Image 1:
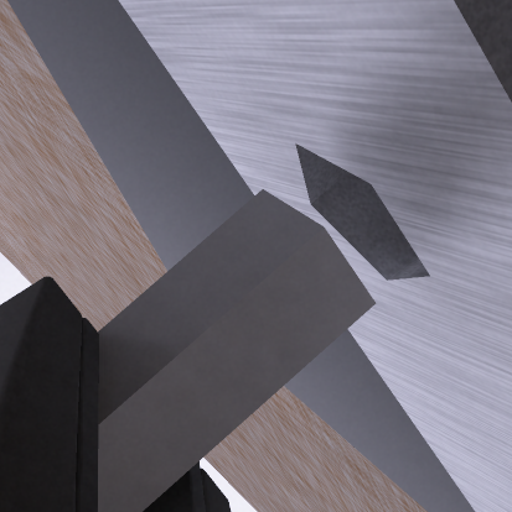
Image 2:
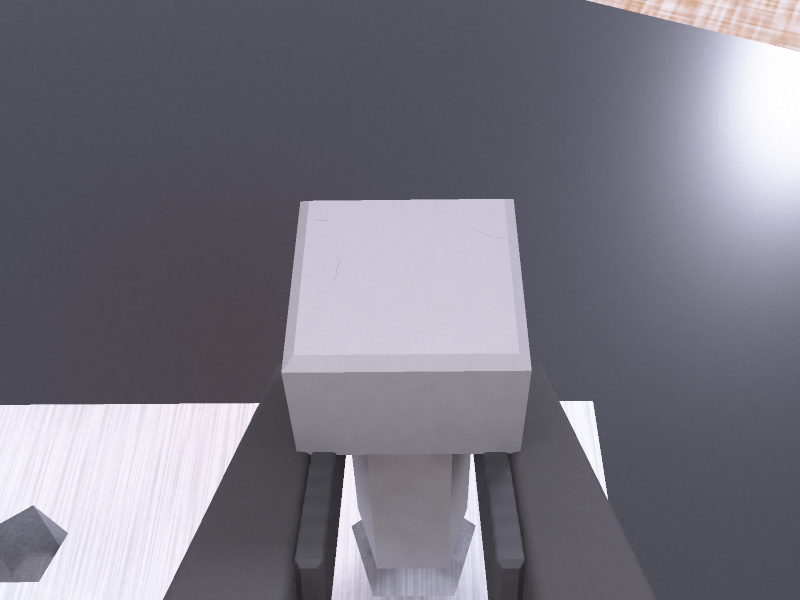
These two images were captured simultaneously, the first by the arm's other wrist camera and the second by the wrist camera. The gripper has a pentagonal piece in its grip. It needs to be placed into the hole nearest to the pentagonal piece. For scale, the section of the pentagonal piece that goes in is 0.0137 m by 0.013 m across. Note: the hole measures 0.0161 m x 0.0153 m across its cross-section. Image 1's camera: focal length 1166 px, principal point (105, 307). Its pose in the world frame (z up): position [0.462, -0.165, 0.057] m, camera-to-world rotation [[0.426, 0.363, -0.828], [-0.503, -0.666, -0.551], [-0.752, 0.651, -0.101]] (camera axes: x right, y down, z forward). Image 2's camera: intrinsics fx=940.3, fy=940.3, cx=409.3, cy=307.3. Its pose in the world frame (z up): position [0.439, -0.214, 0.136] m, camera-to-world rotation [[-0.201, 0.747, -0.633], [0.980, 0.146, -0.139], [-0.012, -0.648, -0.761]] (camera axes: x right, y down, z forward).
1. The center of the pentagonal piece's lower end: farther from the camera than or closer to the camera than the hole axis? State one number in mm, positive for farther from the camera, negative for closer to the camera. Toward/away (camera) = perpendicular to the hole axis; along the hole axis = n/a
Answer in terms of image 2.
0.4
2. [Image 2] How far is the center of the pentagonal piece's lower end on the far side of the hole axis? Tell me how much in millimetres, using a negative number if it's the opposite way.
0.4
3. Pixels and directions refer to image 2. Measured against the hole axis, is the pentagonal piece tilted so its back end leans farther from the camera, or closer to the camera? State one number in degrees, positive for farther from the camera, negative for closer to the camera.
0.2
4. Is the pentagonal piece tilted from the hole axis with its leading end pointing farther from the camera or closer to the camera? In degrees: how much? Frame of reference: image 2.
0.2 degrees closer
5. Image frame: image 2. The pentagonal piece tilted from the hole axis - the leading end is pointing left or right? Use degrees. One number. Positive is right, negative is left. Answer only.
0.1
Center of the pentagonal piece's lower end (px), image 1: (316, 252)
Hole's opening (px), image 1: (357, 218)
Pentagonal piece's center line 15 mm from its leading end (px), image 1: (186, 366)
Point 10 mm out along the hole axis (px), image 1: (271, 293)
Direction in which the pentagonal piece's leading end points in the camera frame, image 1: [0.75, -0.65, 0.10]
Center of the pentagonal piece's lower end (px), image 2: (412, 524)
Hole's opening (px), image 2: (413, 544)
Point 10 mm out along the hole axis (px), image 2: (412, 506)
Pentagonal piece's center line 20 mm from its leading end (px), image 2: (410, 435)
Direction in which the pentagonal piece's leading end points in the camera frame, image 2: [0.01, 0.65, 0.76]
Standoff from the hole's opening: 4.6 mm
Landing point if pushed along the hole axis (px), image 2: (412, 541)
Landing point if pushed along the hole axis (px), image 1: (355, 218)
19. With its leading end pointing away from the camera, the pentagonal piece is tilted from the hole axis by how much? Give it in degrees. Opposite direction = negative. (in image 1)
-0.3
